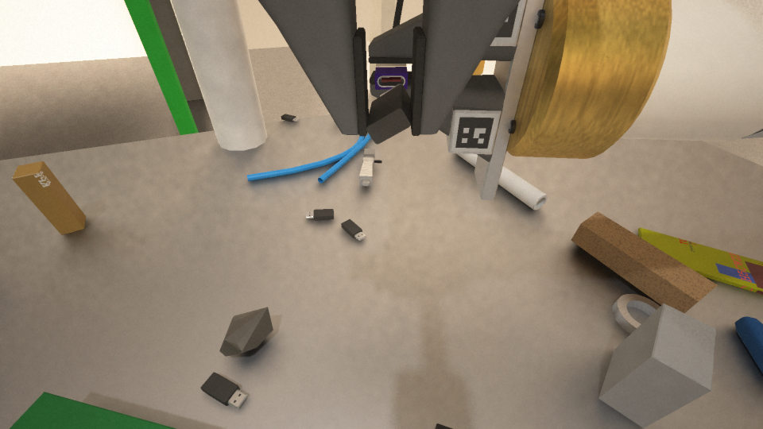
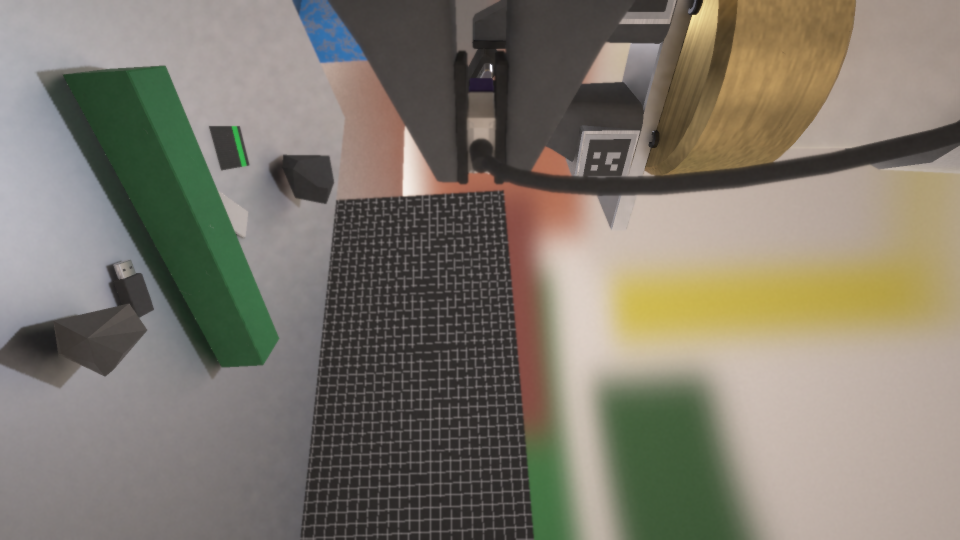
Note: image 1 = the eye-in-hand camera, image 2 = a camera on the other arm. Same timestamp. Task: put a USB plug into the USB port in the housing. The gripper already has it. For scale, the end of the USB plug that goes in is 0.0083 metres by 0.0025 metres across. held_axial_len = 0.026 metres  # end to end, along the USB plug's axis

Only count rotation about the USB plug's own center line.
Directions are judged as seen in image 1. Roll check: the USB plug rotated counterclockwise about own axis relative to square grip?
yes
